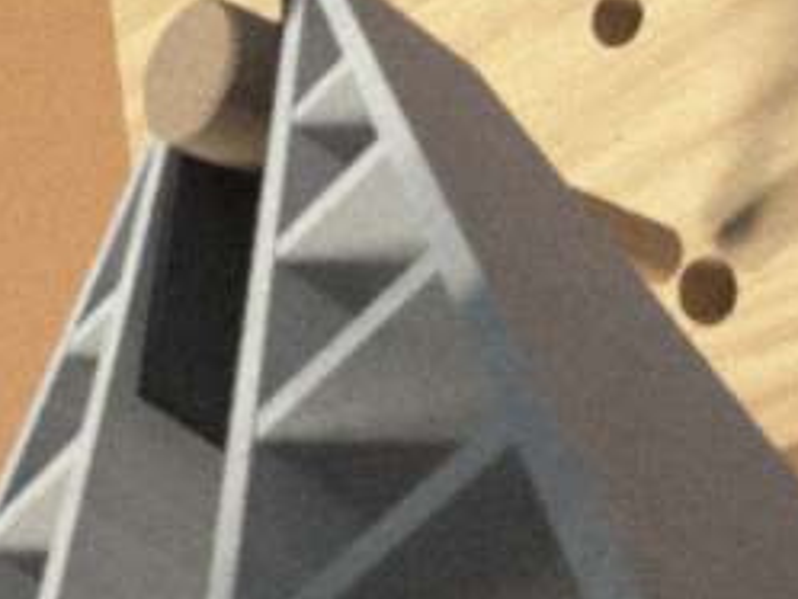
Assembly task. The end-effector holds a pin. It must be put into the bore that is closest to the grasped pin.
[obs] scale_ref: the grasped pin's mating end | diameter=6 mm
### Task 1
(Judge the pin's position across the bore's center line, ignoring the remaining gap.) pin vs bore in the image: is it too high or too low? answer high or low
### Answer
high

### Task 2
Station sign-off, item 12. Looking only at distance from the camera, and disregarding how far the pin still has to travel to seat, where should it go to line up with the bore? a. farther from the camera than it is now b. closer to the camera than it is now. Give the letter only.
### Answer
b

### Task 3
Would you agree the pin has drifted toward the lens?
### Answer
No

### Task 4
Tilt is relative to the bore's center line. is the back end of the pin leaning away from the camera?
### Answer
yes

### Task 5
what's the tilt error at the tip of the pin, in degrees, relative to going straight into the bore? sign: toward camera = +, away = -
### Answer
+8°

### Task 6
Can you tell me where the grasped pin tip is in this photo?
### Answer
[660, 256]

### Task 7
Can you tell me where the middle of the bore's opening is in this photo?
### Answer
[707, 290]

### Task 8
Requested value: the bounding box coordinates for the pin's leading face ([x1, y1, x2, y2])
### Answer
[635, 224, 685, 287]

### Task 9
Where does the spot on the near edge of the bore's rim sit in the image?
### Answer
[737, 299]

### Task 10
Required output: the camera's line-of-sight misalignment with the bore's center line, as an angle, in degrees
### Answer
31°

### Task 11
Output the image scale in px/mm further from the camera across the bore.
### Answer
9.2

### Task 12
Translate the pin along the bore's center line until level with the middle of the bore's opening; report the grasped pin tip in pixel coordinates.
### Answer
[698, 267]

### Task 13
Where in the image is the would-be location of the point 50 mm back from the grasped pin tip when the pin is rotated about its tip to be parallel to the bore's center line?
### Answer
[305, 148]

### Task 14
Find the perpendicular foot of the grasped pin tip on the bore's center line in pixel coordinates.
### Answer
[669, 279]
